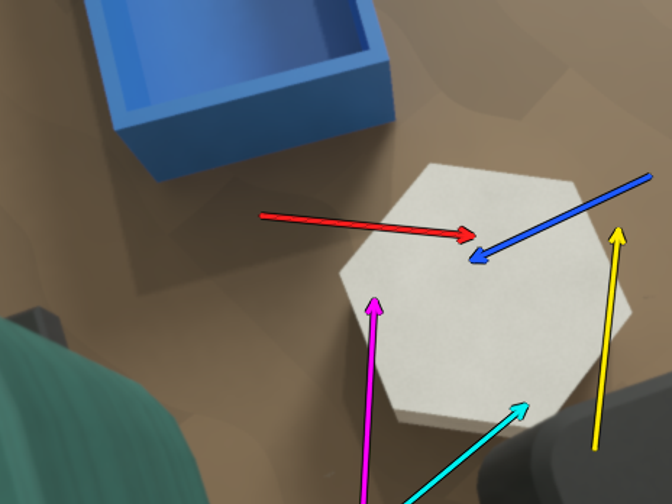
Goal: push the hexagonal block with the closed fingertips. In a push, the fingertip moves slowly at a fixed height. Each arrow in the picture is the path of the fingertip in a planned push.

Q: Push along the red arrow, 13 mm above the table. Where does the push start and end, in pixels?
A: From (261, 215) to (471, 236)

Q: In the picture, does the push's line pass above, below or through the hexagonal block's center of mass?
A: Above it

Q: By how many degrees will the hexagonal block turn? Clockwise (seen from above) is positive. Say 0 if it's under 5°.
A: 25
